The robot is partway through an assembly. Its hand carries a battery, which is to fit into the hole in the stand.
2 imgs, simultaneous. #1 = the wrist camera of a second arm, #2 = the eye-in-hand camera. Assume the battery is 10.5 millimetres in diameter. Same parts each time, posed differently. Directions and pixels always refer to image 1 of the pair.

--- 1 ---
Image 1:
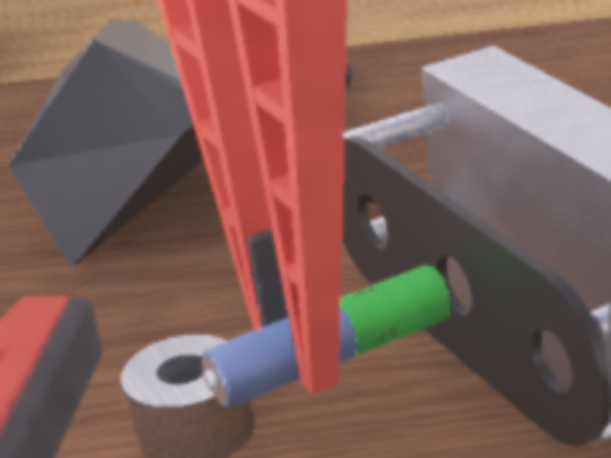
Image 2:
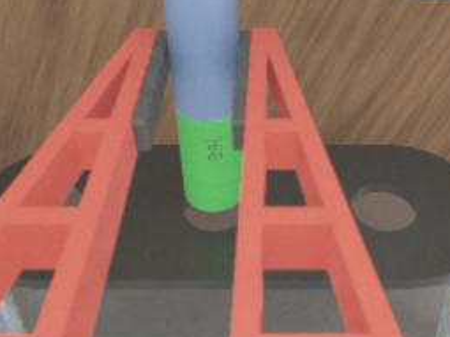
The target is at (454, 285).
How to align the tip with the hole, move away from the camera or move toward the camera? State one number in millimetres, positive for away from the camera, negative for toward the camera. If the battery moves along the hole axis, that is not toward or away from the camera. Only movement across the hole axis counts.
0.0

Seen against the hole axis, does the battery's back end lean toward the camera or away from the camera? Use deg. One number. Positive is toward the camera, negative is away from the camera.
0
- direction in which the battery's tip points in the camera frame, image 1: [0.82, -0.37, 0.43]

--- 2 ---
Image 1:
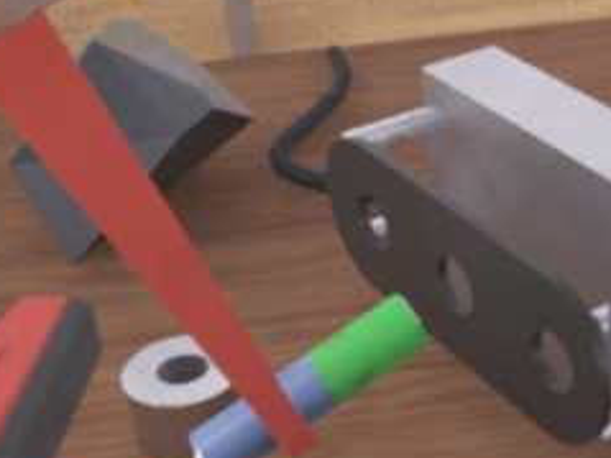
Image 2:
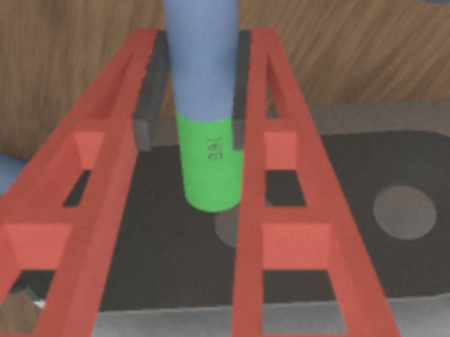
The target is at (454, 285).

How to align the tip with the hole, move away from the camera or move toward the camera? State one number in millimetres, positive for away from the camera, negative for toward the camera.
2.3

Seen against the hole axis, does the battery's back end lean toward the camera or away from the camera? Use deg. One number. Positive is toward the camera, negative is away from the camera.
-17
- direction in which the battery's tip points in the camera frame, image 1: [0.81, -0.57, 0.13]

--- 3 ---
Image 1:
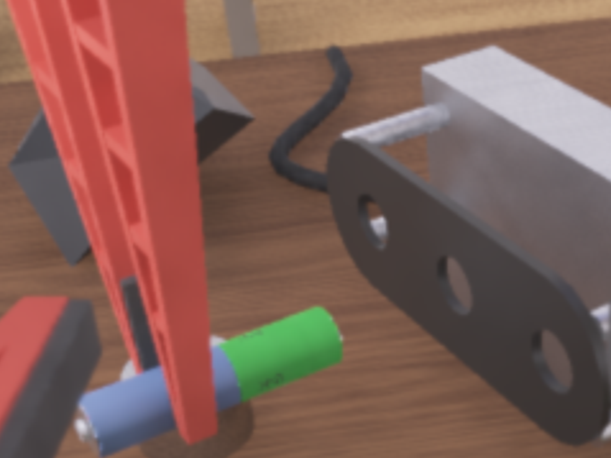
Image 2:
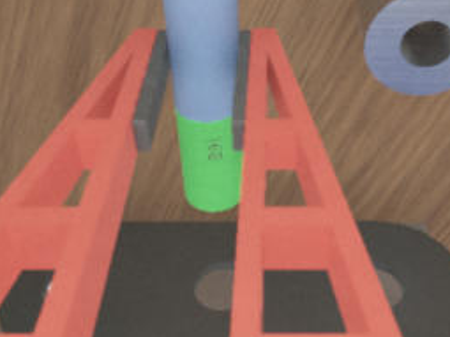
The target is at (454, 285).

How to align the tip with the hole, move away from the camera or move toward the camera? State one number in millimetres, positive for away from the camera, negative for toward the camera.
0.0

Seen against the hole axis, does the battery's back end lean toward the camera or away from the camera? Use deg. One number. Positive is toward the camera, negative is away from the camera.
0
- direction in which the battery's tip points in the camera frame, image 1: [0.82, -0.36, 0.43]

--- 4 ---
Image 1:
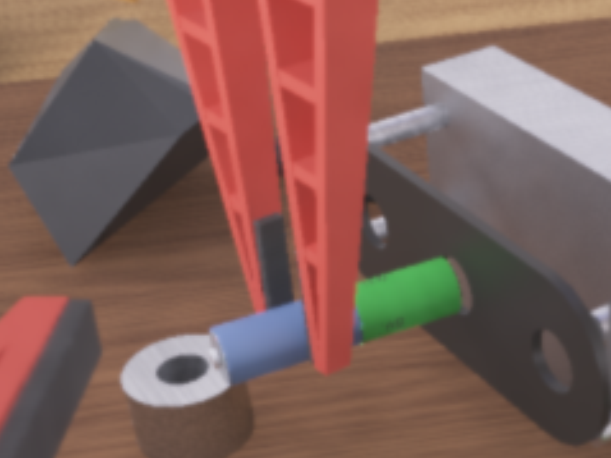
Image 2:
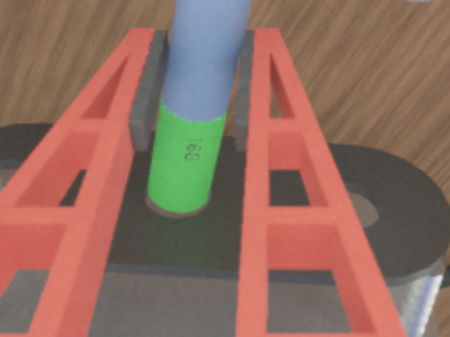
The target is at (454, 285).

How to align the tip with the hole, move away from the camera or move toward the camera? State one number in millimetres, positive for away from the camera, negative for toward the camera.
0.2

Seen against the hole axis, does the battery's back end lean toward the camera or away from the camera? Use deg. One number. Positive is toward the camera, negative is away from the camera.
-6
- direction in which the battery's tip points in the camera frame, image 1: [0.89, -0.31, 0.34]

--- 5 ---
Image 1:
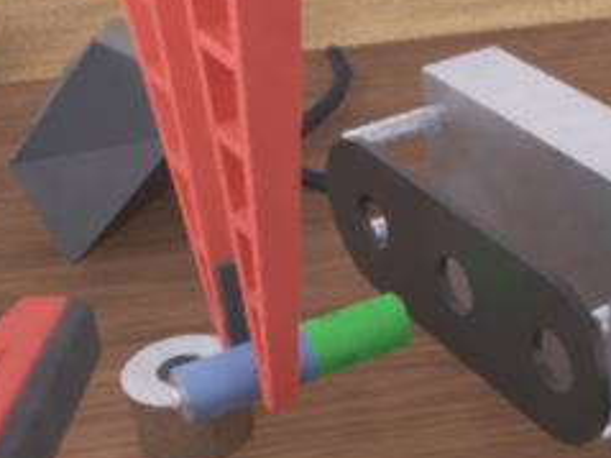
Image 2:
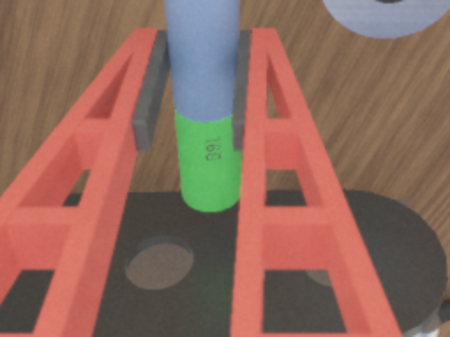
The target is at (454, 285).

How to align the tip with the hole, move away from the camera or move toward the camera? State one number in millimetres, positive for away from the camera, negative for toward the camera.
-12.5

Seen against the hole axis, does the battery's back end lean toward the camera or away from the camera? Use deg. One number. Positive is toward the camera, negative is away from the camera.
-1
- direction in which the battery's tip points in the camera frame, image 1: [0.85, -0.34, 0.41]
